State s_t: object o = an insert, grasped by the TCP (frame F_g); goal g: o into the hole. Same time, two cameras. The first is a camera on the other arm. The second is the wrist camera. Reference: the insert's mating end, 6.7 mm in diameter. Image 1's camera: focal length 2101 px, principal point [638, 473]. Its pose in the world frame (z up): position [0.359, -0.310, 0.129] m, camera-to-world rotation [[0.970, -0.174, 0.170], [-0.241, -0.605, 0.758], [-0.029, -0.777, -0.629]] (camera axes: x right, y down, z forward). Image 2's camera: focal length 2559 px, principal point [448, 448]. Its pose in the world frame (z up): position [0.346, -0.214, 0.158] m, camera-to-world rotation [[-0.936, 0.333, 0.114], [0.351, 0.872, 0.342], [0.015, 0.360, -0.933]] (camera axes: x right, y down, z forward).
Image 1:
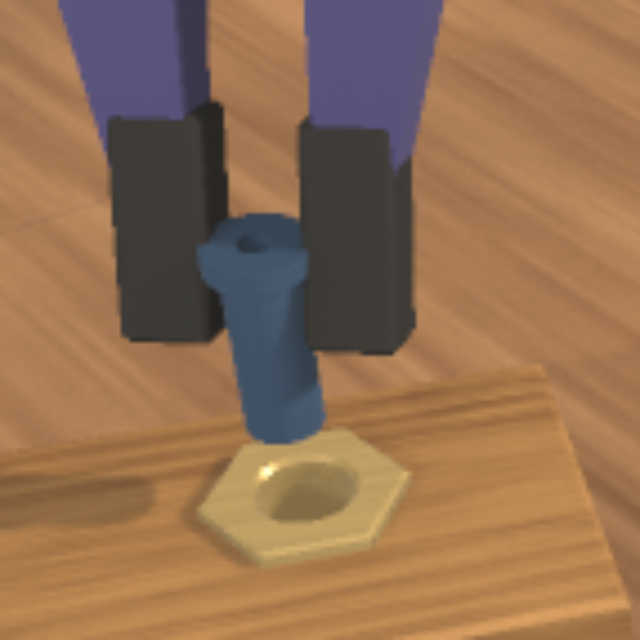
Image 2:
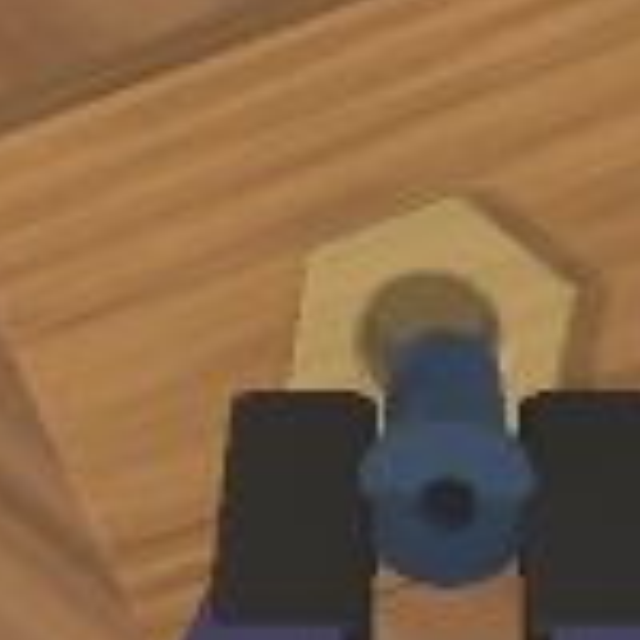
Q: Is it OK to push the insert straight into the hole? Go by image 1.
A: Yes. It's lined up and straight, so push it straight in.
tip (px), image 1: [285, 420]
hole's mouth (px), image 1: [304, 487]
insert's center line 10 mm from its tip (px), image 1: [268, 321]
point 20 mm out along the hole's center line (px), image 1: [271, 293]
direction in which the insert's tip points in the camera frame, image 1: [0.03, 0.78, 0.63]
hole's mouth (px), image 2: [431, 344]
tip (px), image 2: [443, 386]
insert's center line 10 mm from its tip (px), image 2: [445, 450]
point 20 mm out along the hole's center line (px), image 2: [434, 470]
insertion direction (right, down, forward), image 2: [-0.01, -0.36, 0.93]
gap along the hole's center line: 7 mm
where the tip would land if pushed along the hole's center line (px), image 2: [441, 344]
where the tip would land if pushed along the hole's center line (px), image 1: [297, 487]
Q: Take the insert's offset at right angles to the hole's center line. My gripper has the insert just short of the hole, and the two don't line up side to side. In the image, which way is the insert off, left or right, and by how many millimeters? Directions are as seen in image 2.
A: Right, 1 mm
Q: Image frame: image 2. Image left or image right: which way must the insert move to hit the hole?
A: Image left
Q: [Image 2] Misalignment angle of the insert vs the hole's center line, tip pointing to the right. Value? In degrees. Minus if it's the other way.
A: 0
